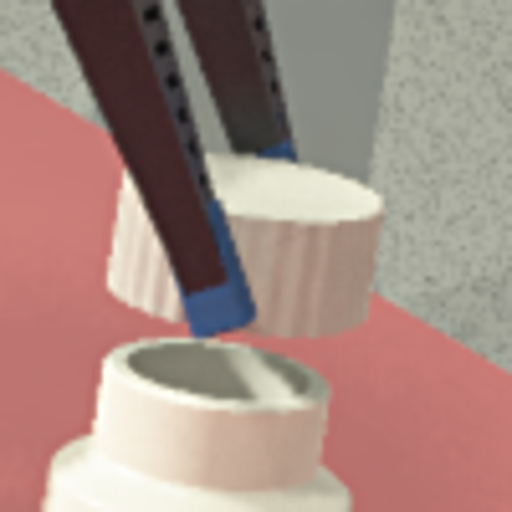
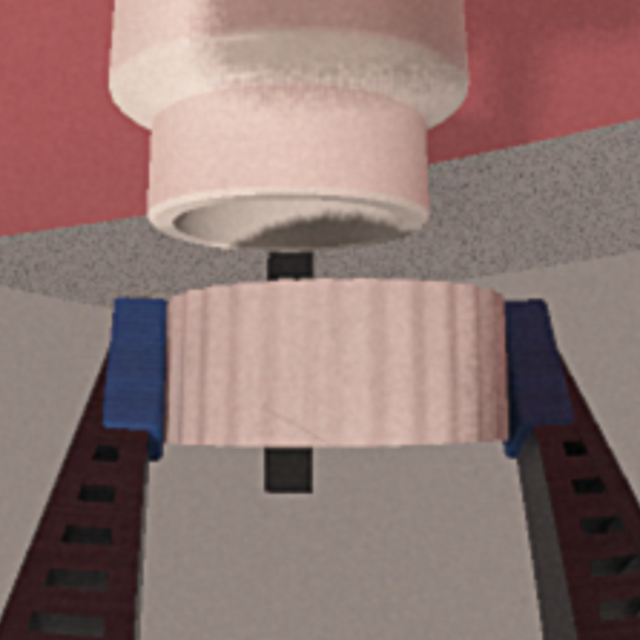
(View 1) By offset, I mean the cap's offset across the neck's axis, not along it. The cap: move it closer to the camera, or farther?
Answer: Closer
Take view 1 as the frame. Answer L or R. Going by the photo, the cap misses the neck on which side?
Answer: R
